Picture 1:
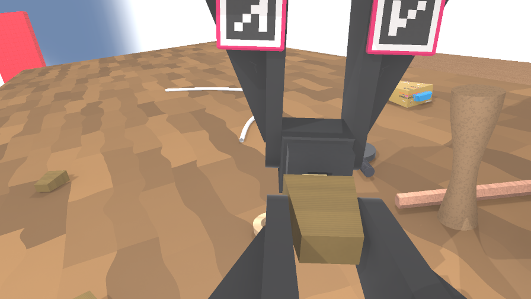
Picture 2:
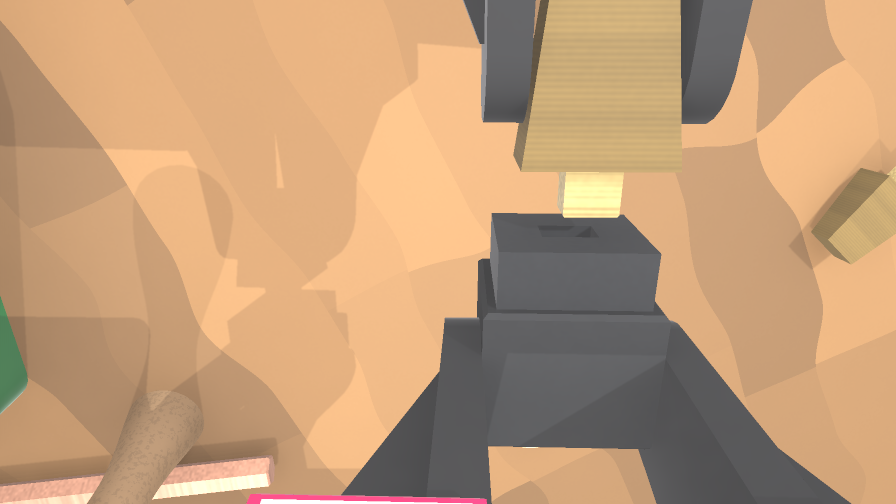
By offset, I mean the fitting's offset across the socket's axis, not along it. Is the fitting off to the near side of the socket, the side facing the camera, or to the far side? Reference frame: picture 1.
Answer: near
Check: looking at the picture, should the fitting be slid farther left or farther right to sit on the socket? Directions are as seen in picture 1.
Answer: Farther right
